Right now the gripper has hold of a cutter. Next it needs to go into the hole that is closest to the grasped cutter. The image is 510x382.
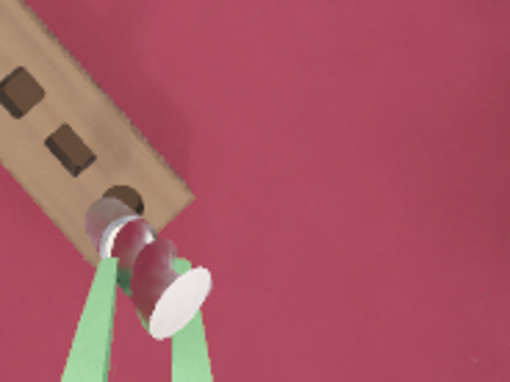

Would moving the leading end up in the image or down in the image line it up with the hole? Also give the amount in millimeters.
Up, 0.2 mm
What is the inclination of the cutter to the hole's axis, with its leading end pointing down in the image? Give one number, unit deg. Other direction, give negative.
3
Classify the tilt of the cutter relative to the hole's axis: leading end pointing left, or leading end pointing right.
Left
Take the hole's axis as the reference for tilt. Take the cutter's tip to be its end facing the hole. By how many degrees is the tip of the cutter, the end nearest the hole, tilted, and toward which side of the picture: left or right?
6° to the left
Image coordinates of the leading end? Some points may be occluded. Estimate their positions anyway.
(107, 221)
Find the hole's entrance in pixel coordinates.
(121, 207)
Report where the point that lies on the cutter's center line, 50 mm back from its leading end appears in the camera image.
(134, 251)
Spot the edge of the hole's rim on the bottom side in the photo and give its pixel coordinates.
(121, 230)
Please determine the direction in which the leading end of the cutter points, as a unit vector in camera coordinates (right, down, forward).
[-0.19, 0.13, 0.97]
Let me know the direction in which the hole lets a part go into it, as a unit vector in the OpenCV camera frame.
[-0.09, 0.07, 0.99]
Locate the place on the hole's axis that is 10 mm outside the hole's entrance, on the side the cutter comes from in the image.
(121, 214)
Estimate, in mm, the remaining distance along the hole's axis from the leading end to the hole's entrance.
Unclear from nearly end-on: probably 2 to 27 mm. A look from the side would help.
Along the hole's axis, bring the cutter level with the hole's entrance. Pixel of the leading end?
(108, 208)
